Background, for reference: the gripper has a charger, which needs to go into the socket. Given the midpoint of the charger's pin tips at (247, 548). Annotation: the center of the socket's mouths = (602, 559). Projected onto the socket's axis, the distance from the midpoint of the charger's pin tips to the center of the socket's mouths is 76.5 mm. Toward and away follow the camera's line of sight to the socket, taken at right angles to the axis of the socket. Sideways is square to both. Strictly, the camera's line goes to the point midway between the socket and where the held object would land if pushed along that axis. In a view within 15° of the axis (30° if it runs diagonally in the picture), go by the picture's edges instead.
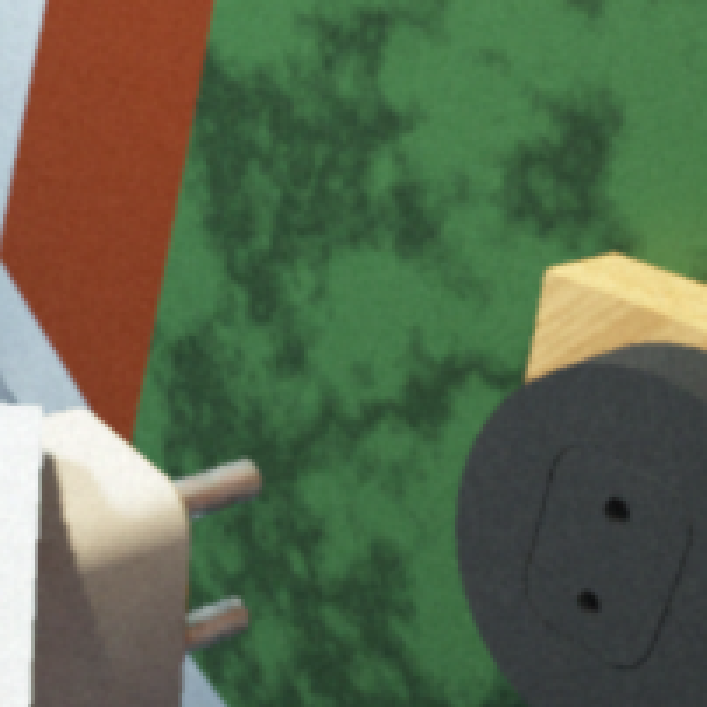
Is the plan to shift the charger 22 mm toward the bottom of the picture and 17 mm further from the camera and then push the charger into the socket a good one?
Yes. It's already straight, so go ahead.
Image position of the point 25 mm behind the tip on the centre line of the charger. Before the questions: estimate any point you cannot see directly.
(47, 618)
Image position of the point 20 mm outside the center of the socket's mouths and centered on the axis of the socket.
(532, 600)
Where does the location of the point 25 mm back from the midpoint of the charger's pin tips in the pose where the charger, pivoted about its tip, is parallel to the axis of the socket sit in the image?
(47, 610)
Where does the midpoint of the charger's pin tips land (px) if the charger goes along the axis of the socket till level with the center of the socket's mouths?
(621, 403)
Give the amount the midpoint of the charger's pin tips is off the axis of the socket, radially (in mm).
28 mm
